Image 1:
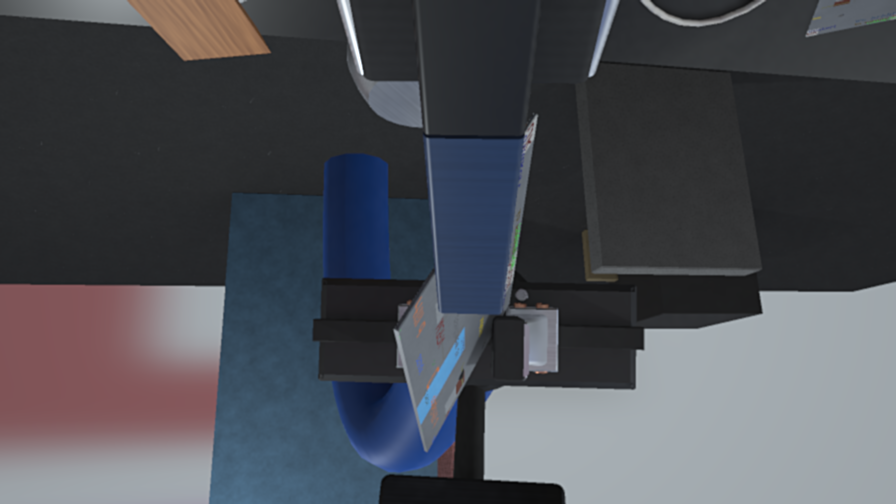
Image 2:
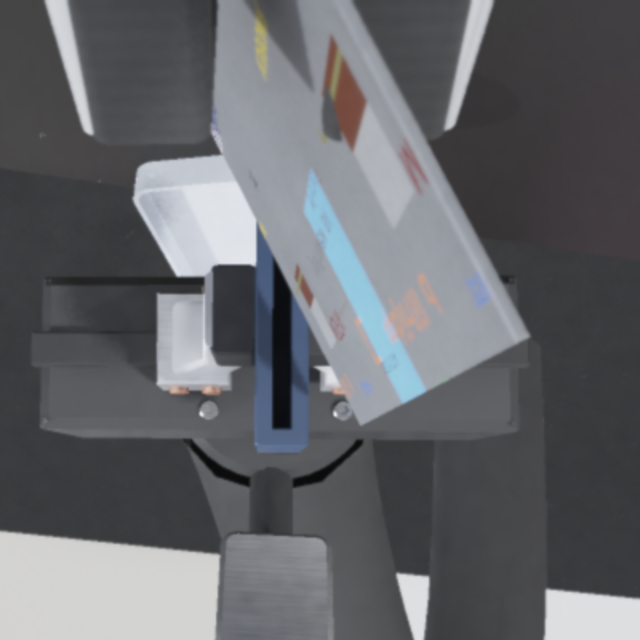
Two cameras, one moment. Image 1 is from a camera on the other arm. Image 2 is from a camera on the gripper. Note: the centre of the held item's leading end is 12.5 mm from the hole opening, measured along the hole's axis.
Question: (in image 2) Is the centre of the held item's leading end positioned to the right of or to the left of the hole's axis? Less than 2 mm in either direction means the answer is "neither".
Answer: neither
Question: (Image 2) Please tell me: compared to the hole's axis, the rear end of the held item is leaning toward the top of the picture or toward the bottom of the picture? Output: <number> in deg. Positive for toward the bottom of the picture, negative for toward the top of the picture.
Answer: 0
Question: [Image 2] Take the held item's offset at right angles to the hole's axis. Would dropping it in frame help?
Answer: No
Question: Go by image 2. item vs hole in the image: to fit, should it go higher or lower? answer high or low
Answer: high
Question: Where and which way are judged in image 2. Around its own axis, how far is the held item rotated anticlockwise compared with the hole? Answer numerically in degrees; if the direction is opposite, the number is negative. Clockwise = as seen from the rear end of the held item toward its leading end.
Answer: 27
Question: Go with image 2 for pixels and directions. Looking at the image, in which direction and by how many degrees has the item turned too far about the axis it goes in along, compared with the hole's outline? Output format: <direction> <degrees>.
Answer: counterclockwise 27
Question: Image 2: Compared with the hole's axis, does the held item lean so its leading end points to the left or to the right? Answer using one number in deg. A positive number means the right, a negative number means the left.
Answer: 0
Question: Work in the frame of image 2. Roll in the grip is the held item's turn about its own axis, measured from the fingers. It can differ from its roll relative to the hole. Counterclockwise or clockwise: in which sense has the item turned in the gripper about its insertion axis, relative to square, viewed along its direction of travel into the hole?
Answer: Counterclockwise
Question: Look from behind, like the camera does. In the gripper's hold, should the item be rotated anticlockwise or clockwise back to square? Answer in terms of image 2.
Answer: It should be rotated clockwise by 27 degrees.
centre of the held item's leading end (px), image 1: [473, 209]
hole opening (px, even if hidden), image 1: [473, 146]
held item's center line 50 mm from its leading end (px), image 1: [470, 324]
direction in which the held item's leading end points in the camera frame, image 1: [-0.02, -0.52, -0.86]
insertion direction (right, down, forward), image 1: [-0.02, -0.52, -0.86]
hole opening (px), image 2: [282, 259]
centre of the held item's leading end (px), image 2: [282, 265]
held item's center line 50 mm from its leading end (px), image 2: [291, 149]
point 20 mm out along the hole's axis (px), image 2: [285, 227]
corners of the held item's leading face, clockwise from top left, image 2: [205, 120], [210, 117], [361, 414], [356, 417]
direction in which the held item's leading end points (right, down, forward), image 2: [0.06, 0.07, 1.00]
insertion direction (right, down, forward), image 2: [0.06, 0.07, 1.00]
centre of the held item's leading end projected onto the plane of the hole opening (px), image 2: [280, 282]
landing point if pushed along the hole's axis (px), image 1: [474, 164]
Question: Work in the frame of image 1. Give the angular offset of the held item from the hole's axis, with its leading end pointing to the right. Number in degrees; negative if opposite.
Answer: 0
